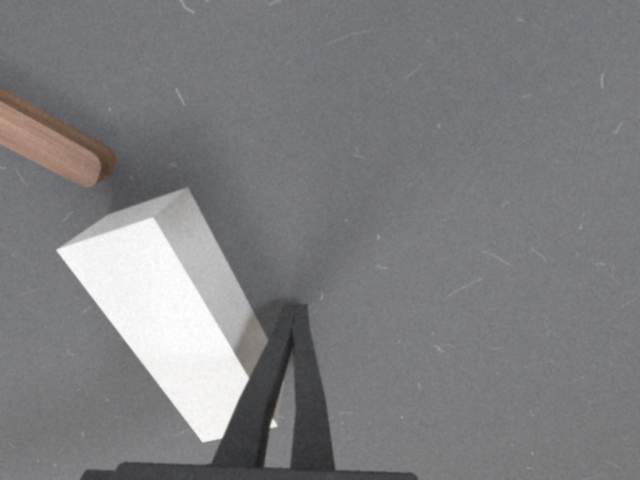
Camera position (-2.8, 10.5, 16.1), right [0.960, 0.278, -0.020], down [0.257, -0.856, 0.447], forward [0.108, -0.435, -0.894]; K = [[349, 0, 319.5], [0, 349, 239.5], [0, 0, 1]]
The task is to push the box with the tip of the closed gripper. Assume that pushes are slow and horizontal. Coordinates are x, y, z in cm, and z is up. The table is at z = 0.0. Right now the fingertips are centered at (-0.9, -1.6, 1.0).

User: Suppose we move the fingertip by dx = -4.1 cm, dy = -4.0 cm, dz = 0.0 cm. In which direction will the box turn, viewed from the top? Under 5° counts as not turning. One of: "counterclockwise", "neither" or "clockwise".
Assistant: clockwise

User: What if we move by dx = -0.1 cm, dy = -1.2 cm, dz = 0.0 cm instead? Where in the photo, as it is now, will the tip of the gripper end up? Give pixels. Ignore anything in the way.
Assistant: (288, 330)

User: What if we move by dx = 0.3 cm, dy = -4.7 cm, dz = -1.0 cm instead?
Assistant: (282, 362)
